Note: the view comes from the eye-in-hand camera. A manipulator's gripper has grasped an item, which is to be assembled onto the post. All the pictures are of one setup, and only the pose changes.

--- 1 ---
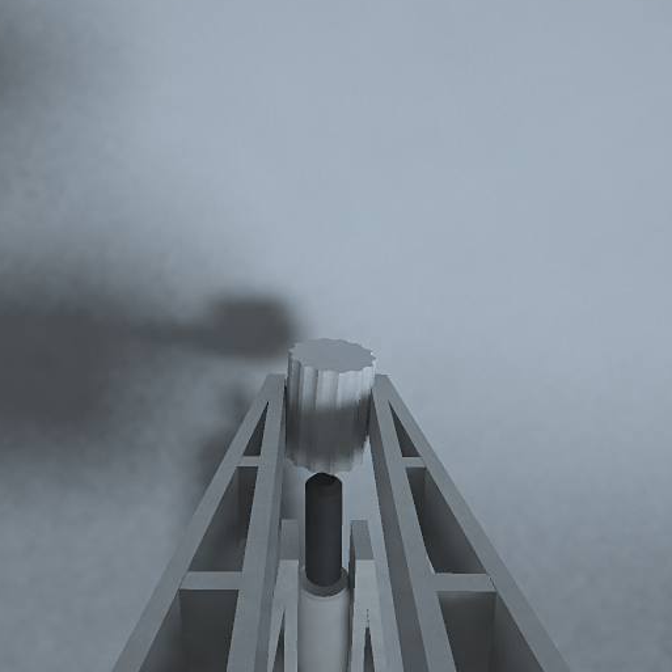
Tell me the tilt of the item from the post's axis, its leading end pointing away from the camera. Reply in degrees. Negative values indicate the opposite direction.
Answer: -1
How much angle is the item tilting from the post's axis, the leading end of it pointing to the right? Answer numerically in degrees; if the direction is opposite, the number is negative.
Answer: -4
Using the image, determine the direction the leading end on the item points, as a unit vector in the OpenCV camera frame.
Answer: [-0.07, 0.96, 0.26]
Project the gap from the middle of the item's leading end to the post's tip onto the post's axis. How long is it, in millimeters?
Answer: 5.4 mm

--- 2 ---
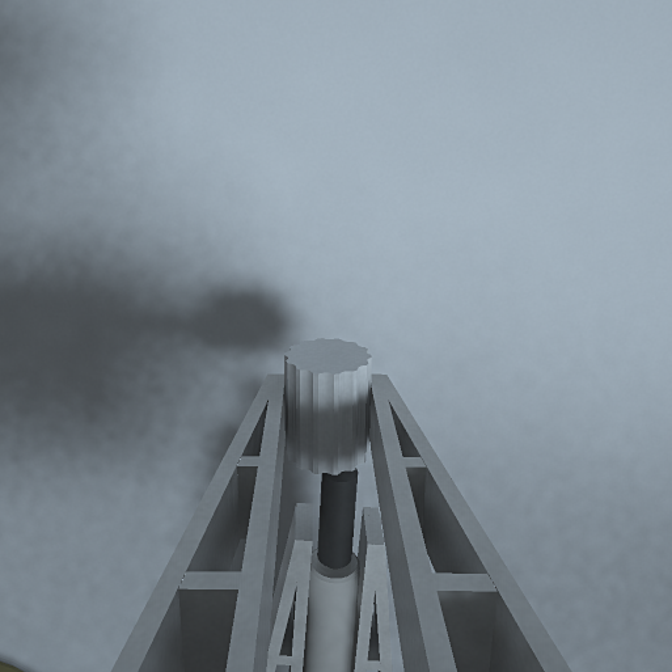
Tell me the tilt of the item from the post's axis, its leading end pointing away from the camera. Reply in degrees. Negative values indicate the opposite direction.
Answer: 0
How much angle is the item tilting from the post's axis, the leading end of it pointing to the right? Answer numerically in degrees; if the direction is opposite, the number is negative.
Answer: 3
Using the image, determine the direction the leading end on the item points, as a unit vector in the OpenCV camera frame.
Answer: [0.00, 0.96, 0.28]
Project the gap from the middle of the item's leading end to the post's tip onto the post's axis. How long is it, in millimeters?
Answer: 5.6 mm

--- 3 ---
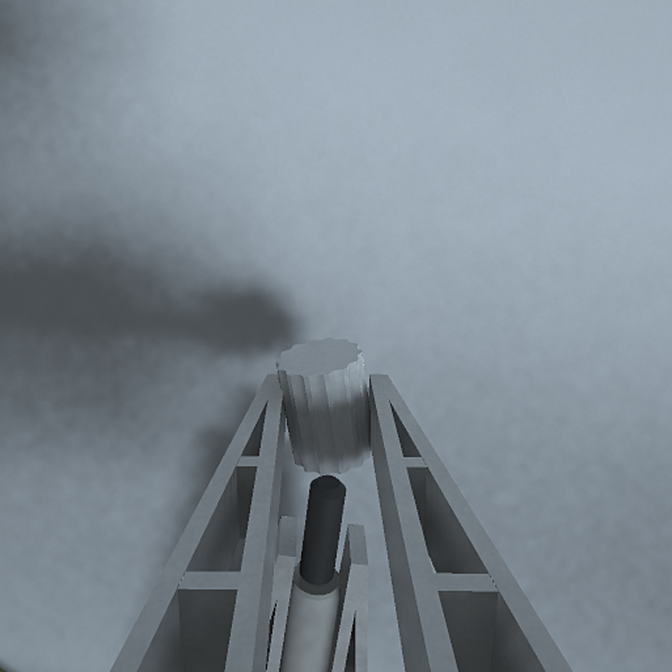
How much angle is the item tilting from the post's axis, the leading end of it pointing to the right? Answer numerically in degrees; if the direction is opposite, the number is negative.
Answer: 15
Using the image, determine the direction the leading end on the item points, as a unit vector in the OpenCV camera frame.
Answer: [0.15, 0.95, 0.28]
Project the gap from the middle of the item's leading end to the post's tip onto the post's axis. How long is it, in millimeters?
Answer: 8.2 mm
